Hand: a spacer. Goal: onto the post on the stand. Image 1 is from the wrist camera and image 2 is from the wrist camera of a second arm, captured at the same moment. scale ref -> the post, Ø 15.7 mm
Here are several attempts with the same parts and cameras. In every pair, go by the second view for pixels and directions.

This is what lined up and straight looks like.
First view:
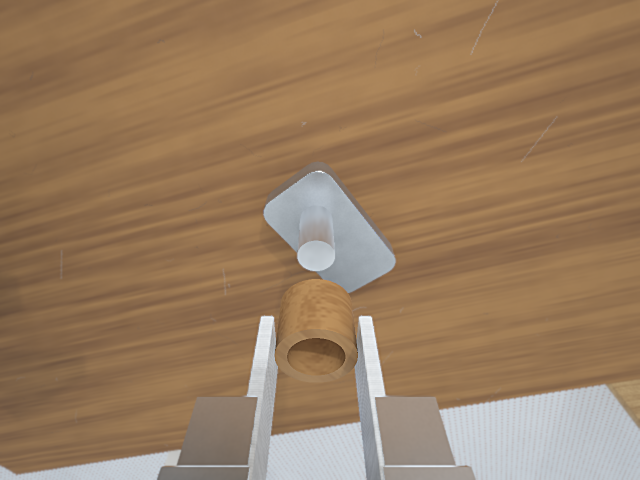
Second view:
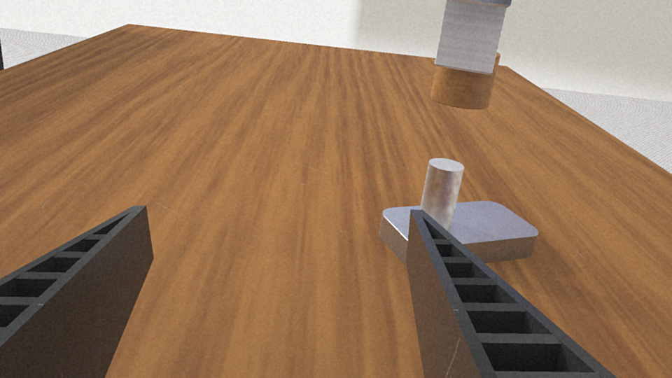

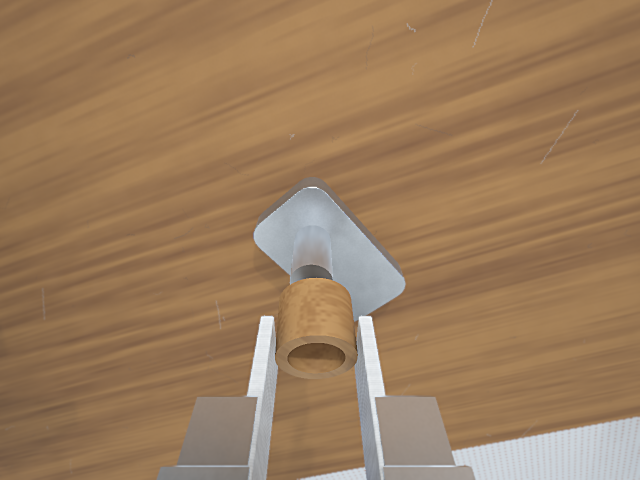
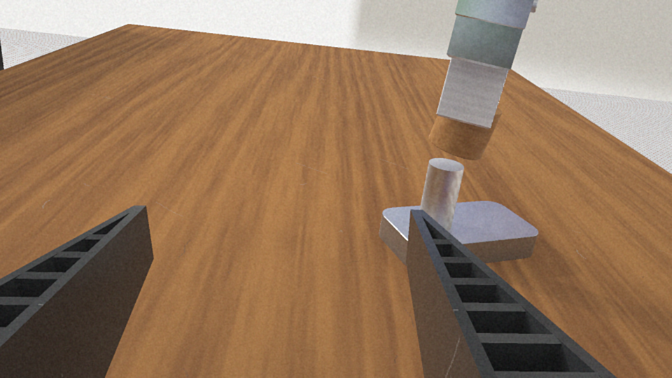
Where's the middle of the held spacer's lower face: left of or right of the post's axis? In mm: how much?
2.0 mm right

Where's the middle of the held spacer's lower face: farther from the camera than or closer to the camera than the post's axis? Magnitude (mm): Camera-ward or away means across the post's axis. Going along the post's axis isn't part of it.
1.3 mm farther
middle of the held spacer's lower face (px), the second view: (454, 147)

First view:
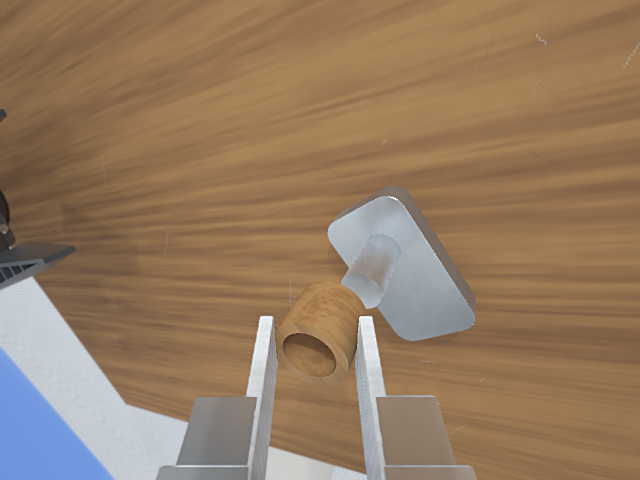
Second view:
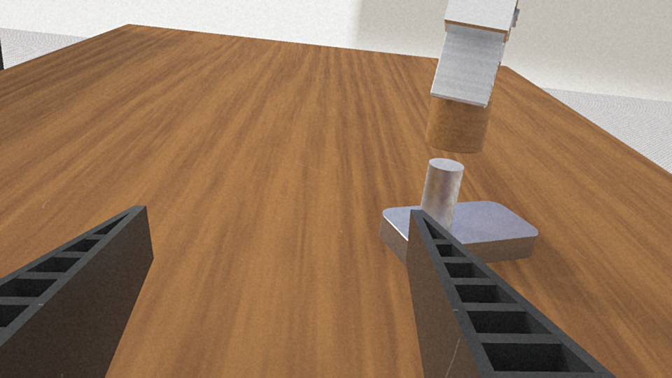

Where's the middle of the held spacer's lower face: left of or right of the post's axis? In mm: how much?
1.4 mm right

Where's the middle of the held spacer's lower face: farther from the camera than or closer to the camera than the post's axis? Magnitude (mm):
6.3 mm closer
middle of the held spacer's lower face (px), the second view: (453, 144)

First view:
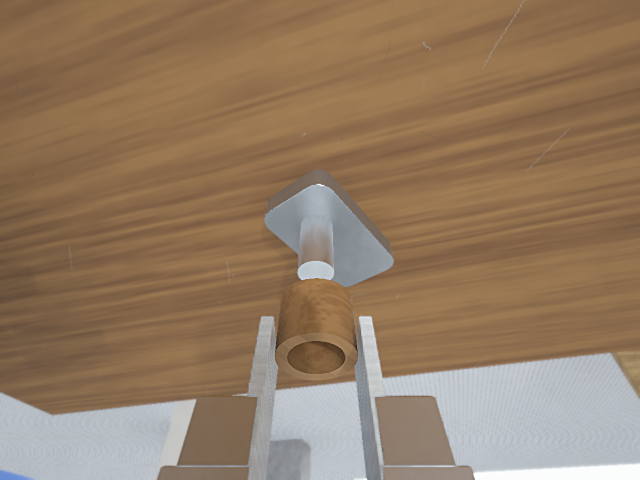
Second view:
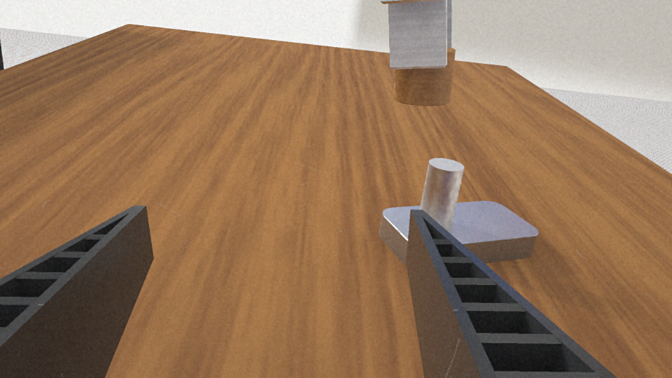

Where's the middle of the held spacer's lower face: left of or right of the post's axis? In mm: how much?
15.7 mm left

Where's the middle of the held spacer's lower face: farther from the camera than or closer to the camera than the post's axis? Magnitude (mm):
1.4 mm farther
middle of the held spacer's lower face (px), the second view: (422, 99)

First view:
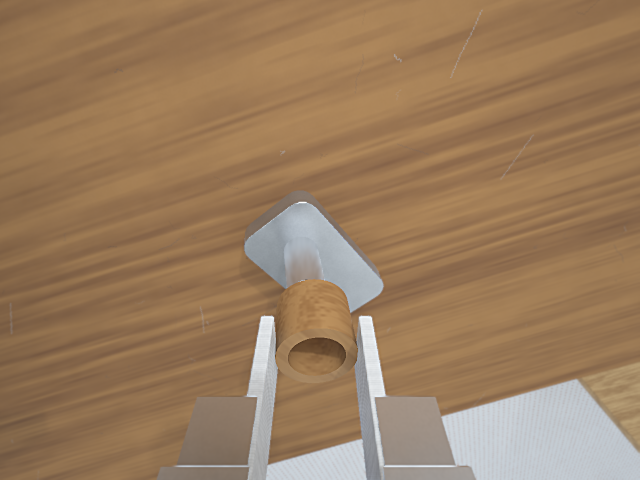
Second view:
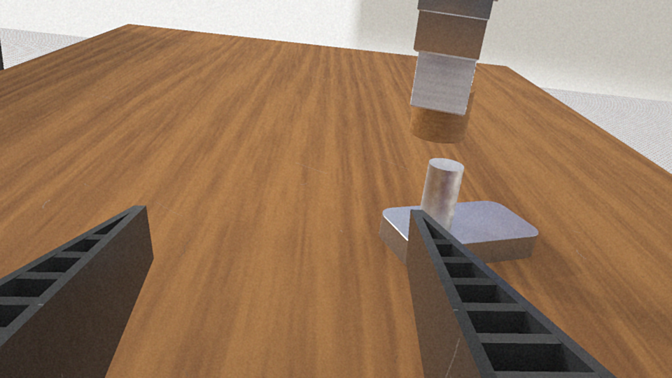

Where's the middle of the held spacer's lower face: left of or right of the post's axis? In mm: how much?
6.7 mm left

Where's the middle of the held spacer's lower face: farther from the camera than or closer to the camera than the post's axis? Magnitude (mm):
0.7 mm farther
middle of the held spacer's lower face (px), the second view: (437, 133)

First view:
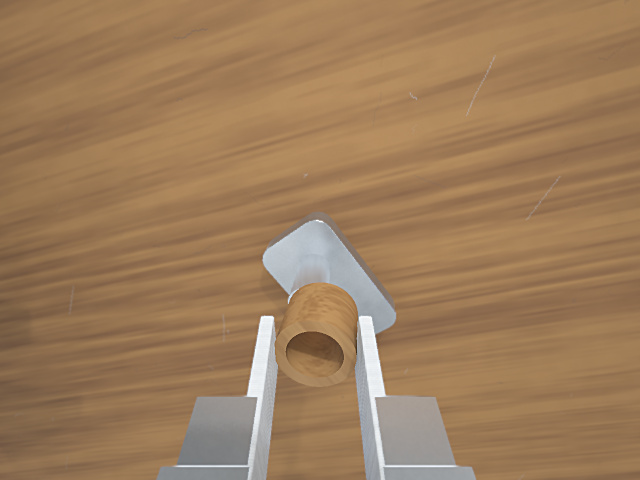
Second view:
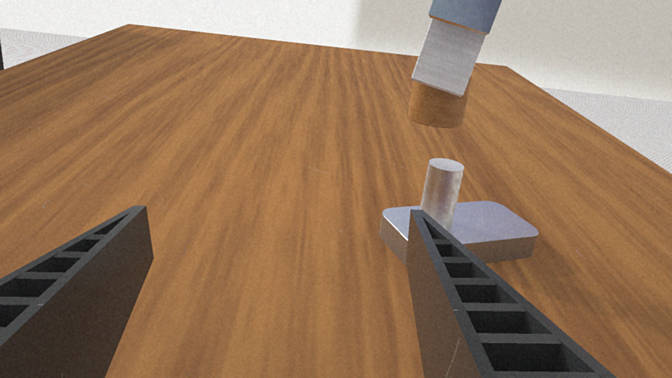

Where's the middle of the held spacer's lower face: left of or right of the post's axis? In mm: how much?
8.7 mm left

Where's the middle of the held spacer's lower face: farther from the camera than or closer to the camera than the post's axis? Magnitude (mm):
8.0 mm farther
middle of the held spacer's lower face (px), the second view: (435, 119)
